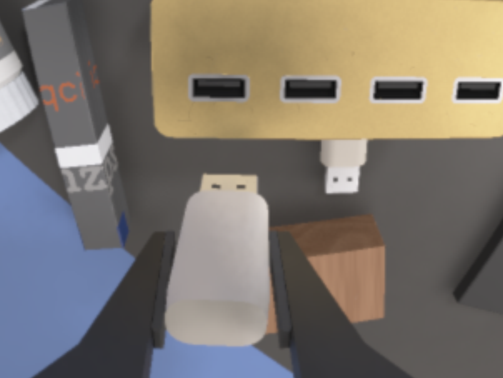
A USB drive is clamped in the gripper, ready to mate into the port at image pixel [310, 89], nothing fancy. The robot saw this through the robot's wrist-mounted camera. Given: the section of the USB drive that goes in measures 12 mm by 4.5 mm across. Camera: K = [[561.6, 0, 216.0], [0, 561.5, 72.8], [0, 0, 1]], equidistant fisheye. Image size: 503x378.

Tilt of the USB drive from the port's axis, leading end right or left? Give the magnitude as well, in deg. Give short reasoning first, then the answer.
Leading end at (229, 183)
30 mm back along its center line: (221, 263)
If it were straight, that would be at (228, 264)
The difference has a component of 6.2 px left
At about 5.68 px/mm, that's 6.2 / 5.68 = 1.1 mm
Its back end leans asin(1.1 / 30) = 2° that way, so its leading end points right
Final answer: Right, 2°
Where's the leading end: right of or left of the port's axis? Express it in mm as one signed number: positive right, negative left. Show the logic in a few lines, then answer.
Leading end at (229, 183), port at (310, 89)
Gap along the axis ≈ 11.2 mm
Pushed straight in, it lands at (230, 161)
Its miss has a component of 90.5 px left
Scale that way ≈ 4.26 px/mm
Offset = 90.5 / 4.26 = 21.2 mm
Final answer: -21.2
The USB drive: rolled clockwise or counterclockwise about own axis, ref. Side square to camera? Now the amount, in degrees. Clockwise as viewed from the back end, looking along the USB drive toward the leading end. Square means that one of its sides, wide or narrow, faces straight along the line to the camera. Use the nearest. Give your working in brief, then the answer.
Across its leading end, its midline runs from (202, 182) to (256, 183)
Square to the camera, that would run from (203, 180) to (256, 185)
So it's rolled about 5° counterclockwise
Final answer: Counterclockwise, 5°
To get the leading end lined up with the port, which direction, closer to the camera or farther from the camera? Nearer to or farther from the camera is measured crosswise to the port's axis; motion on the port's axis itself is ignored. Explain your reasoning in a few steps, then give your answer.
Leading end at (229, 183), port at (310, 89)
Gap along the axis ≈ 11.2 mm
Pushed straight in, it lands at (230, 161)
Its miss has a component of 58.8 px farther from the camera
Scale that way ≈ 3.92 px/mm
Offset = 58.8 / 3.92 = 15.0 mm
Final answer: Closer
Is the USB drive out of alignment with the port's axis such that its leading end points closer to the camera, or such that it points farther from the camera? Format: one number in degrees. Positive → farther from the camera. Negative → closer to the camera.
1
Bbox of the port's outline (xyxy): [283, 79, 337, 99]
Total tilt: 2°
